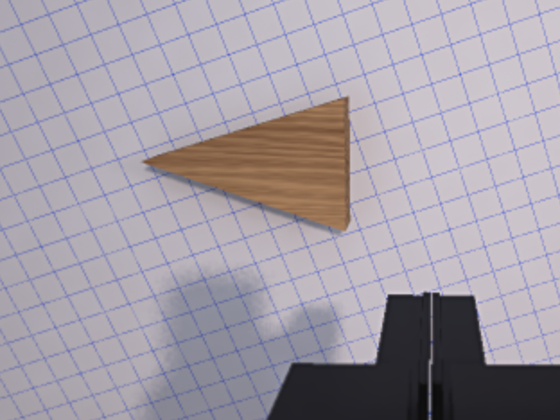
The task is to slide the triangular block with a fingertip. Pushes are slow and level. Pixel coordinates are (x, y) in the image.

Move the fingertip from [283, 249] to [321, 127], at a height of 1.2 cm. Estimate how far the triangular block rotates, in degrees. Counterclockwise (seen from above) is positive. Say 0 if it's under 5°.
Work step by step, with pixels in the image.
In the image, it goes mostly up.
The center of mass is at [281, 161].
The push's line passes right of the center of mass.
Pushing up, right of the center of mass, turns it counterclockwise.
Answer: 50
